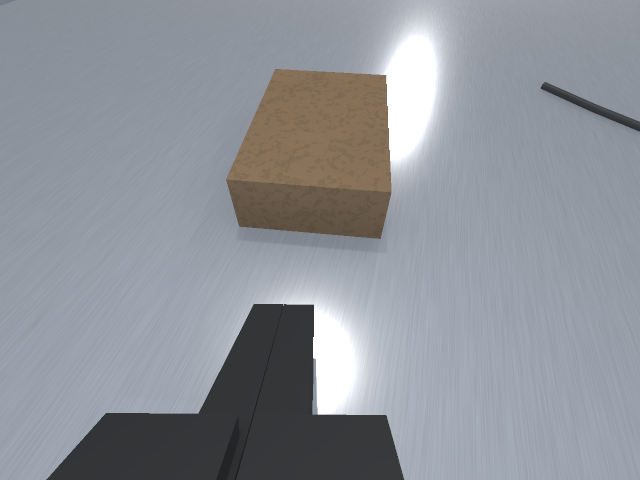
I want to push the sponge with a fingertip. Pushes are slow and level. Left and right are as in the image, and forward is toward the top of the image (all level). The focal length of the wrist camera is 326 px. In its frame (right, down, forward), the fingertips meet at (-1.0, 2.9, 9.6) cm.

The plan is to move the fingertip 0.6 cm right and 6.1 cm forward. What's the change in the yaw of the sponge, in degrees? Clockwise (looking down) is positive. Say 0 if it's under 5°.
0
